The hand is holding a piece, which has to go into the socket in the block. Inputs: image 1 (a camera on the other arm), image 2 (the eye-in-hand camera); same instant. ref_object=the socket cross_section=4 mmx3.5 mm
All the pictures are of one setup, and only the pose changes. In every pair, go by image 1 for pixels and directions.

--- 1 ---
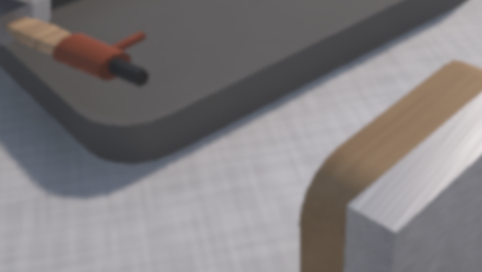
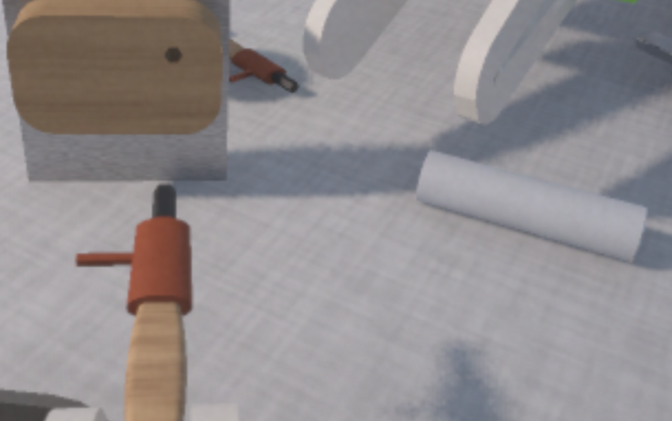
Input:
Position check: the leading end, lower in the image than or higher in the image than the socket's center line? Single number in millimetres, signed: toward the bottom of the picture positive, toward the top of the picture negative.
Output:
0.0

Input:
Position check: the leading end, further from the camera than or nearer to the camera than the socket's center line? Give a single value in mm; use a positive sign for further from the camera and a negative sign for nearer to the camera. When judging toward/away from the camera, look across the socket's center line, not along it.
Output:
0.0

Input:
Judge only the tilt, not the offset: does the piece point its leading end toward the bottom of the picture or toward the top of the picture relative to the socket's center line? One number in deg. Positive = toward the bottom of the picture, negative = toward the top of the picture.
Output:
-3.9

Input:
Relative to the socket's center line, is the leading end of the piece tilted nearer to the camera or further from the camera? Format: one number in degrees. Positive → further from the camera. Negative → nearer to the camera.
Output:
-4.0
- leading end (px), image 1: (142, 78)
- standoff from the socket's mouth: 47.3 mm

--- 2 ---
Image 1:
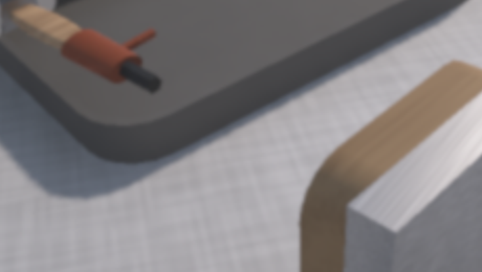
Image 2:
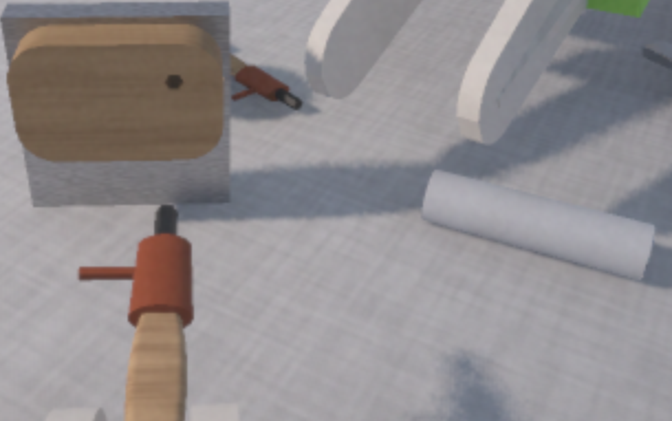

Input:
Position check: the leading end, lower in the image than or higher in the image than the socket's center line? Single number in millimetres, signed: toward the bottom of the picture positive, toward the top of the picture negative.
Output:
+0.1

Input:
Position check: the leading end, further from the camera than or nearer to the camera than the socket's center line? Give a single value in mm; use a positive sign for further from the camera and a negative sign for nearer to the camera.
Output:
+0.1

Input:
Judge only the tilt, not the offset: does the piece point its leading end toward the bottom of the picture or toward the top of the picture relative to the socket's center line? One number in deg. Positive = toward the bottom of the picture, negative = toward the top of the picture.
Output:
0.0

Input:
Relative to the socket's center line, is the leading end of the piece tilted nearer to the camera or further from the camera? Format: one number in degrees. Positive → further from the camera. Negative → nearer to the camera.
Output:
0.0
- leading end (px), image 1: (155, 85)
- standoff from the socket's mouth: 43.6 mm

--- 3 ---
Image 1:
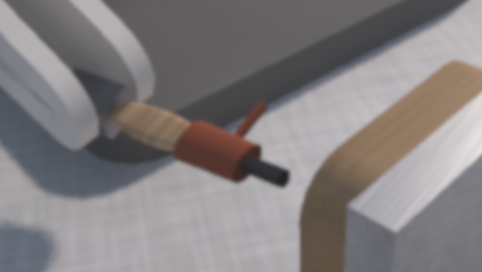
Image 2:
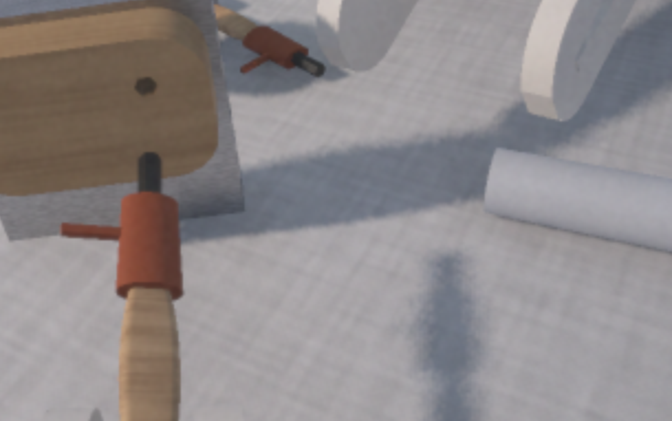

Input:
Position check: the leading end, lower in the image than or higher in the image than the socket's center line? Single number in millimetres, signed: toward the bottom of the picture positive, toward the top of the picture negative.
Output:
+3.5

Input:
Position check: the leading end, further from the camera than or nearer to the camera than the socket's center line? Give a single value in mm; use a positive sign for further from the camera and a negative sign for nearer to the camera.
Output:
+4.0

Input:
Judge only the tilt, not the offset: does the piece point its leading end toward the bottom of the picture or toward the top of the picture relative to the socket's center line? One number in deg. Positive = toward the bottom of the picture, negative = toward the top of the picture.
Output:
-6.2

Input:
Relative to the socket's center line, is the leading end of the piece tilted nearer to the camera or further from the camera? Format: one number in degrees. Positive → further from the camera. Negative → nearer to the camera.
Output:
-6.9
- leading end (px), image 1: (284, 178)
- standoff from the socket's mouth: 11.9 mm

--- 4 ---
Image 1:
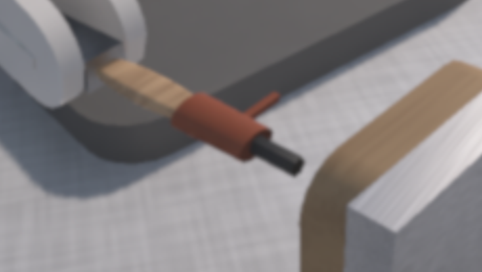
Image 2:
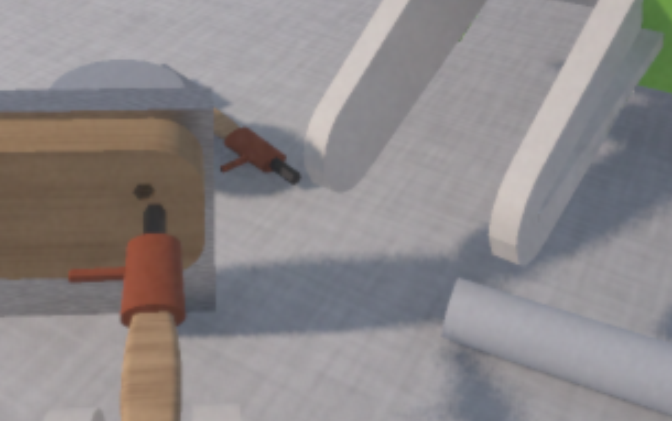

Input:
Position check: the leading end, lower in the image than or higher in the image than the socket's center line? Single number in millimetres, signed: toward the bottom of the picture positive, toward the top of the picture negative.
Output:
+0.7

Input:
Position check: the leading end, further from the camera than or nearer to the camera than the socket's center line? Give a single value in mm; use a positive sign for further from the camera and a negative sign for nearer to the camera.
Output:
-2.5

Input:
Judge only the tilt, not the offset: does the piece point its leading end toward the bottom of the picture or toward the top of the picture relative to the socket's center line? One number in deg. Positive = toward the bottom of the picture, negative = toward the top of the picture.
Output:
-1.0

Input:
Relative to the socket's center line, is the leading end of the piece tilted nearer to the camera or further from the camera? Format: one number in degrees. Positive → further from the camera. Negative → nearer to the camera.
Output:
+1.9
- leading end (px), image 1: (298, 167)
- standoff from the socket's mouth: 6.9 mm

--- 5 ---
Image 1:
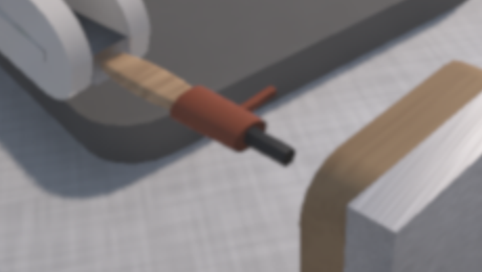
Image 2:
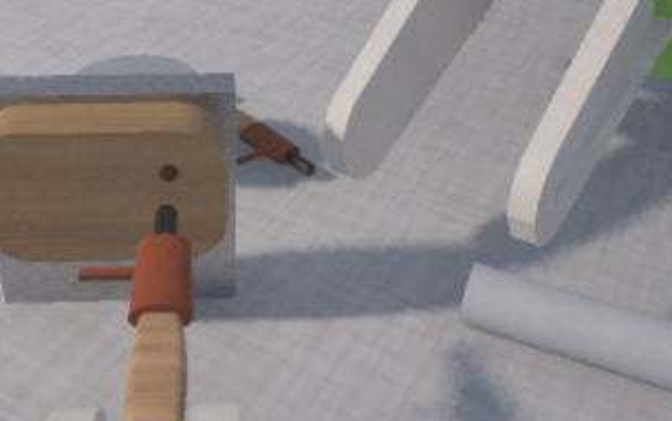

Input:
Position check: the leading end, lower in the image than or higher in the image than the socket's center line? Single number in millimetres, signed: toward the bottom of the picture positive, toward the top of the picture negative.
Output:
0.0

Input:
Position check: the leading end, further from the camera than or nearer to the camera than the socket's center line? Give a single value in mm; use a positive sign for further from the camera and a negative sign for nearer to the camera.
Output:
0.0

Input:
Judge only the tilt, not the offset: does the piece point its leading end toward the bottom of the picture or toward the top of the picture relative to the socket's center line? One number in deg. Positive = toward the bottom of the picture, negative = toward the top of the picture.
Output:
0.0

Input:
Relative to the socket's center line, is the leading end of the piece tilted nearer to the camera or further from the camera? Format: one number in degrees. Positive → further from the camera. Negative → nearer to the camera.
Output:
0.0
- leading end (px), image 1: (289, 157)
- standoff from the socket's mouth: 10.7 mm
